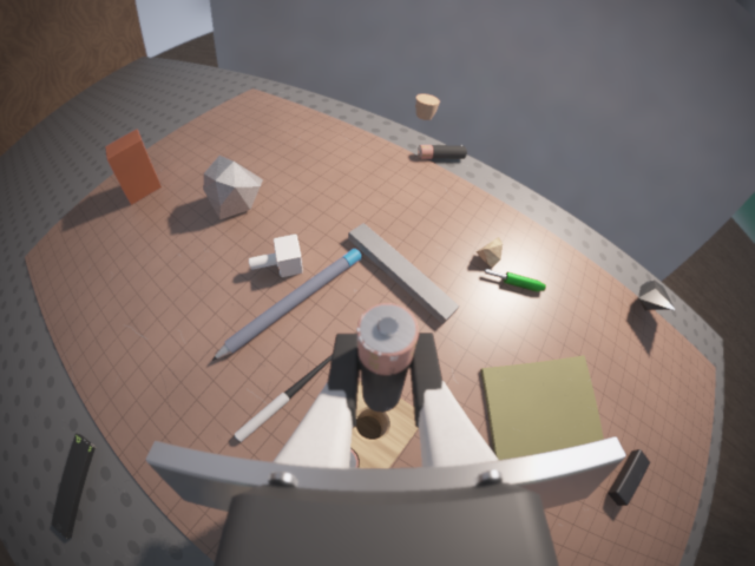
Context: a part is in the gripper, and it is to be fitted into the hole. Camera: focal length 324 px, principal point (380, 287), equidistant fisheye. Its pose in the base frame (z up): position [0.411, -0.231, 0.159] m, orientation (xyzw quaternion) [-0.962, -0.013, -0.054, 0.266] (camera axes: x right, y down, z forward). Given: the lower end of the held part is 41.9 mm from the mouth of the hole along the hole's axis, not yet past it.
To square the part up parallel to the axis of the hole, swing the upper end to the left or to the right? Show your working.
Leading end at (381, 394)
50 mm back along its center line: (387, 327)
If it were straight, that would be at (407, 348)
The difference has a component of 18.3 px to the left
At about 4.34 px/mm, that's 18.3 / 4.34 = 4.2 mm
Its upper end leans asin(4.2 / 50) = 5° that way, so its leading end points to the right
So: Right

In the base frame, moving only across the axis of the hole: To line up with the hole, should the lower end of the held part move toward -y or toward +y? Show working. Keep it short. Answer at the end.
Move to the right ≈ 0.2 mm, along [1.00, 0.00, 0.00]
Move toward the bottom of the picture ≈ 6.2 mm, along [0.00, -1.00, 0.00]
y: 0.2 × 0.0 + 6.2 × -1.0 = -6.2 mm
So: -y

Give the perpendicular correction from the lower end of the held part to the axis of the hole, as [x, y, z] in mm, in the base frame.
[0.2, -6.2, 0.0]

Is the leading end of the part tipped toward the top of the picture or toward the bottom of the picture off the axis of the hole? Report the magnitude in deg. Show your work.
Leading end at (381, 394)
50 mm back along its center line: (387, 327)
If it were straight, that would be at (407, 348)
The difference has a component of 20.4 px toward the top of the picture
At about 4.05 px/mm, that's 20.4 / 4.05 = 5.0 mm
Its upper end leans asin(5.0 / 50) = 6° that way, so its leading end points toward the bottom of the picture
So: Down, 6°

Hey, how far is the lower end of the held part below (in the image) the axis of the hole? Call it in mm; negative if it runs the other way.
-6.2

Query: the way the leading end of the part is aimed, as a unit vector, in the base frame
[0.08, -0.10, -0.99]

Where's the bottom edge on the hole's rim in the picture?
(371, 439)

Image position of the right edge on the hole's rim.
(388, 424)

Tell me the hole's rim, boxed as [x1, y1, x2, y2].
[355, 408, 388, 439]

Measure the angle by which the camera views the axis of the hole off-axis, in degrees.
8°

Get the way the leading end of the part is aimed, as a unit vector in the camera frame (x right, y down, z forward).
[-0.03, 0.60, 0.80]

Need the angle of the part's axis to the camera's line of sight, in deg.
18°

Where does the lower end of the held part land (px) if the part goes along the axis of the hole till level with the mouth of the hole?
(371, 411)
